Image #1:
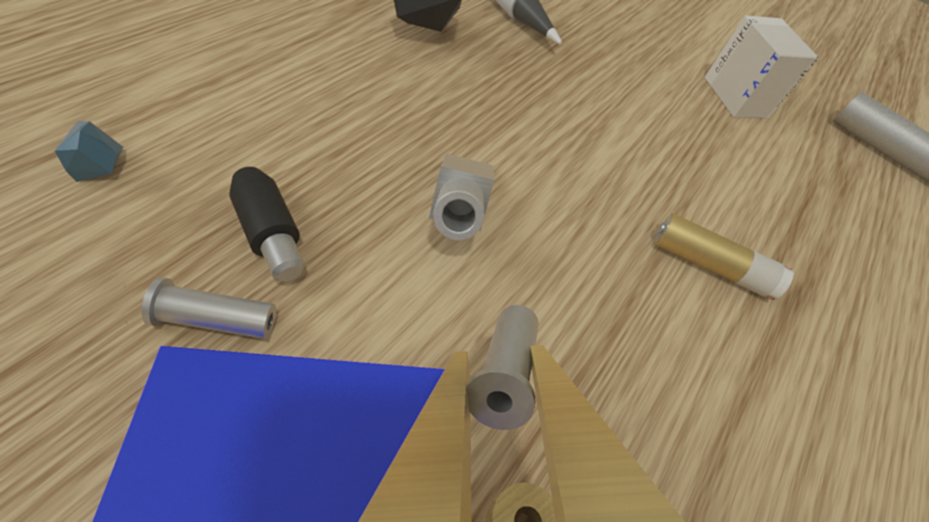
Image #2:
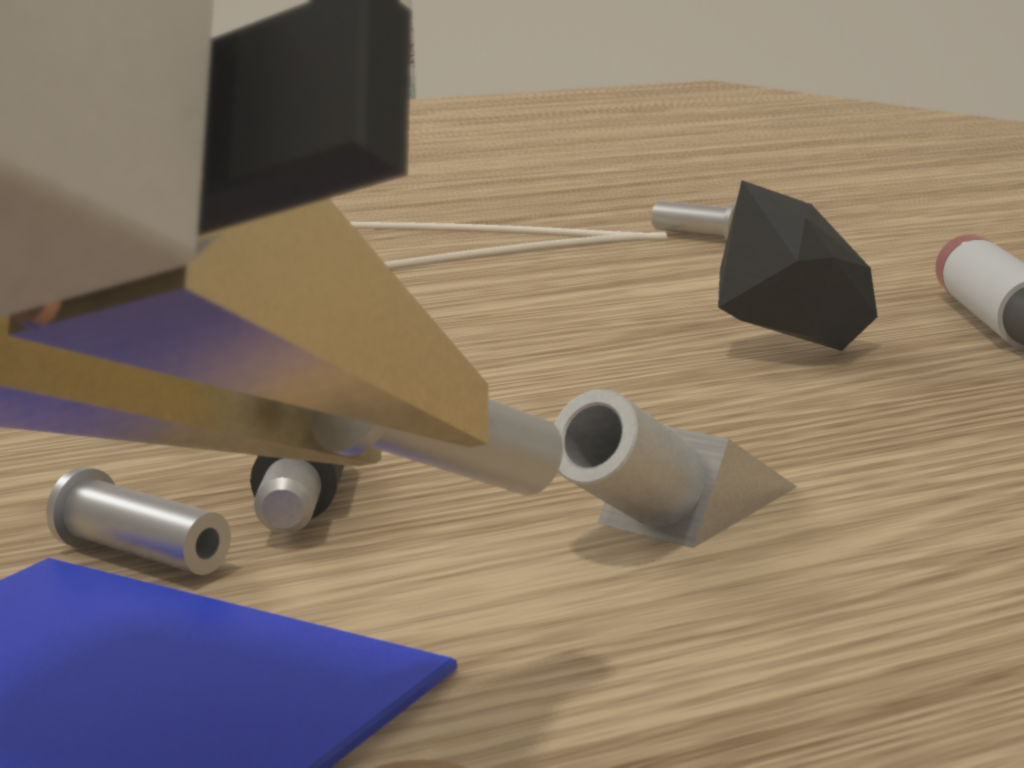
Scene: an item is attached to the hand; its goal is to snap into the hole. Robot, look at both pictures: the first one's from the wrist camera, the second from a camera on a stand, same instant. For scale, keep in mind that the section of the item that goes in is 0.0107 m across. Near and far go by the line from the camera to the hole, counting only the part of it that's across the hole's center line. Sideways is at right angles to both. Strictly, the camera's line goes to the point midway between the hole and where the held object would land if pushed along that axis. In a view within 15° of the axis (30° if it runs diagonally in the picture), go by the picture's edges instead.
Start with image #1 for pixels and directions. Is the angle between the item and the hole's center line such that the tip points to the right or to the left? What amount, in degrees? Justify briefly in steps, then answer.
Tip at [518, 322]
30 mm back along its center line: [501, 392]
If it were straight, that would be at [529, 386]
The difference has a component of 27.5 px to the left
At about 4.79 px/mm, that's 27.5 / 4.79 = 5.7 mm
Its rear end leans asin(5.7 / 30) = 11° that way, so its tip points to the right
=> 11° right
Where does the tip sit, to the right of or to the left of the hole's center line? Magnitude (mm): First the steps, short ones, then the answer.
Tip at [518, 322], hole at [458, 216]
Gap along the axis ≈ 42.0 mm
Pushed straight in, it lands at [509, 268]
Its miss has a component of 48.4 px to the right
Scale that way ≈ 2.99 px/mm
Offset = 48.4 / 2.99 = 16.2 mm
=> 16.2 mm right
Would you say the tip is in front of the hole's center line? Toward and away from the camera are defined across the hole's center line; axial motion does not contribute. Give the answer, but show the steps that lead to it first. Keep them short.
Image #1: tip at [518, 322], hole at [458, 216]
Image #2: tip at [533, 456], hole at [591, 435]
Let g be the gap along the axis, d the offset away from image #1's camera, and s the offset to the right in image #1
s ≈ 16.2 mm
In image #1 it looks 25.4 mm out along the axis: 0.25 g + 0.95 d - 0.19 s = 25.4
In image #2 it looks 5.0 mm out along the axis: 0.58 g - 0.45 d - 0.67 s = 5.0
Solving: g = 42.0 mm, d = 18.9 mm
=> no
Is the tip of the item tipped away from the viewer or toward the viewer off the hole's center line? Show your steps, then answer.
Tip at [518, 322]
30 mm back along its center line: [501, 392]
If it were straight, that would be at [529, 386]
The difference has a component of 7.0 px away from the viewer
At about 4.11 px/mm, that's 7.0 / 4.11 = 1.7 mm
Its rear end leans asin(1.7 / 30) = 3° that way, so its tip points toward the viewer
=> toward
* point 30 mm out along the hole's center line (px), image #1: [454, 243]
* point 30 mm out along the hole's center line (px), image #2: [494, 372]
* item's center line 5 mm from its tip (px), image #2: [508, 448]
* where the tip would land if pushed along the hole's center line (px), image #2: [672, 539]
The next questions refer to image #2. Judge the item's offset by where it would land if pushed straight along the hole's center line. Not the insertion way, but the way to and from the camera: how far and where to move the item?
23.9 mm farther from the camera
